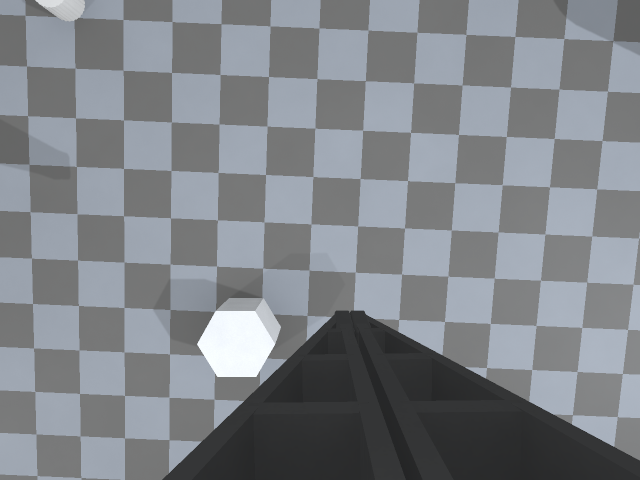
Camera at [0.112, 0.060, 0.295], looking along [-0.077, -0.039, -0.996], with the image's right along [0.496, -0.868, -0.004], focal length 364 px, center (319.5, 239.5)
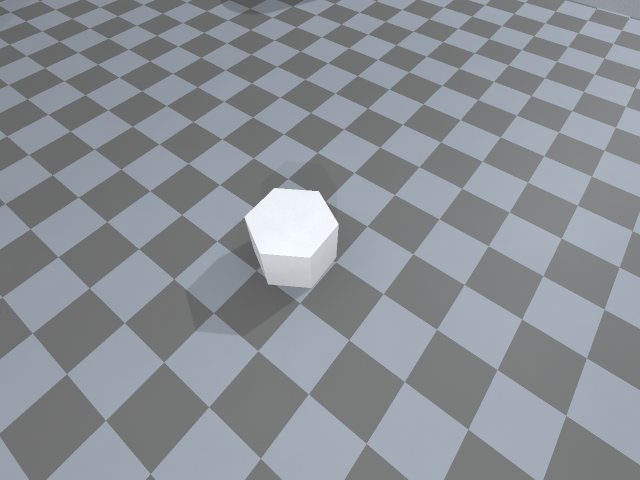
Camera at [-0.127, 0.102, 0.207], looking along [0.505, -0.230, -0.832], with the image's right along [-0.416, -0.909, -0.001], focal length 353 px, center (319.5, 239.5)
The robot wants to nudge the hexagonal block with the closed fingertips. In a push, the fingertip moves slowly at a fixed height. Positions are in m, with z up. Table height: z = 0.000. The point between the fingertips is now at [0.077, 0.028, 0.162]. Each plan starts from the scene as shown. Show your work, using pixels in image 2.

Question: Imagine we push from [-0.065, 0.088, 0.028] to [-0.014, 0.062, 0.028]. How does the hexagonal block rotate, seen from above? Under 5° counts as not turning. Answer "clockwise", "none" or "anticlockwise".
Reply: Center of mass: [293, 238]
Path: [296, 331] to [302, 241]
Looking along the push, its line passes 0.007 m right of the center of mass.
Pushing on the right turns it counterclockwise.
Answer: anticlockwise

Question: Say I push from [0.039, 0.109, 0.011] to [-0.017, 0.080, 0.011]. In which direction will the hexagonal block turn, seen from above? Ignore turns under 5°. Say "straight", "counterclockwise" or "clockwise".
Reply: Center of mass: [293, 238]
Path: [212, 219] to [279, 269]
Looking along the push, its line passes 0.019 m right of the center of mass.
Pushing on the right turns it counterclockwise.
Answer: counterclockwise
